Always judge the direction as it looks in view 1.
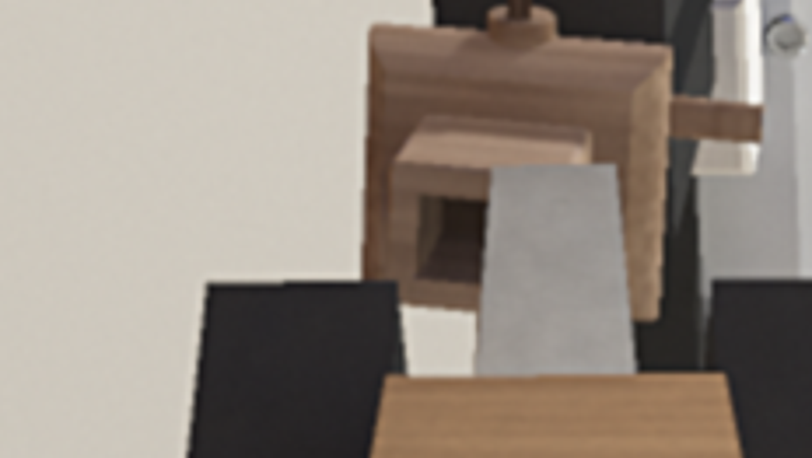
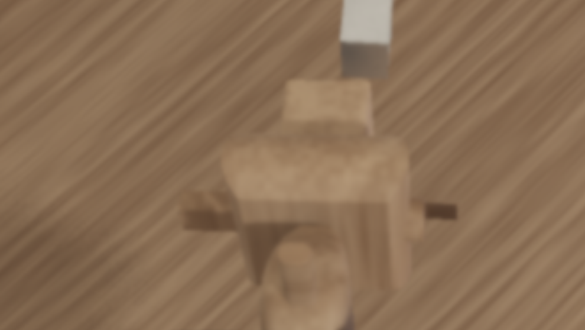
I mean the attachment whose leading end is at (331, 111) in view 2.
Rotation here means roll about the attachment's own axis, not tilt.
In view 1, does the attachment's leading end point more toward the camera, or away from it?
Toward
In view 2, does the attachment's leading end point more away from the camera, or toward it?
Away
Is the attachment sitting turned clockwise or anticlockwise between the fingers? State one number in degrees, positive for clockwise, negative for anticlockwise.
+5
